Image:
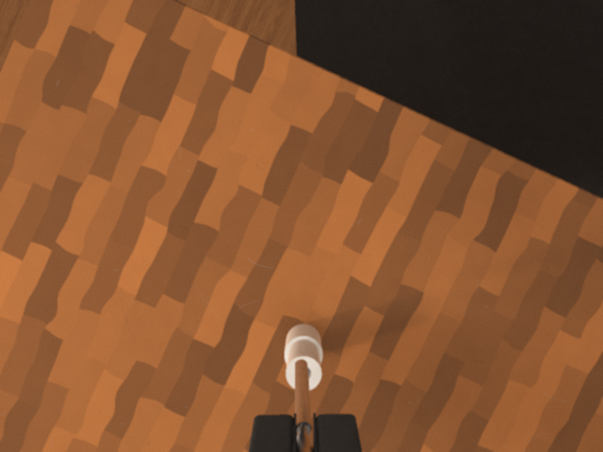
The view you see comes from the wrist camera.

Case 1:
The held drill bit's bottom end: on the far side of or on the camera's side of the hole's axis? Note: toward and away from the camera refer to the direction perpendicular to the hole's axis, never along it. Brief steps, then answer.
Leading end at (301, 363), hole at (303, 373)
Gap along the axis ≈ 13.5 mm
Pushed straight in, it lands at (301, 349)
Its miss has a component of 24.8 px towards the camera
Scale that way ≈ 1.95 px/mm
Offset = 24.8 / 1.95 = 12.7 mm
=> camera's side

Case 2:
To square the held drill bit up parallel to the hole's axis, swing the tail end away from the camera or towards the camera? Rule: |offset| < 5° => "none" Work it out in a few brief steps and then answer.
Leading end at (301, 363)
30 mm back along its center line: (303, 426)
If it were straight, that would be at (300, 412)
The difference has a component of 15.2 px away from the camera
At about 2.86 px/mm, that's 15.2 / 2.86 = 5.3 mm
Its tail end leans asin(5.3 / 30) = 10° that way, so its leading end points towards the camera
=> towards
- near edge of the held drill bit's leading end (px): (301, 359)
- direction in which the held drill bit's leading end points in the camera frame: [-0.03, -0.21, 0.98]
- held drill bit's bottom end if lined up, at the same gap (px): (303, 391)
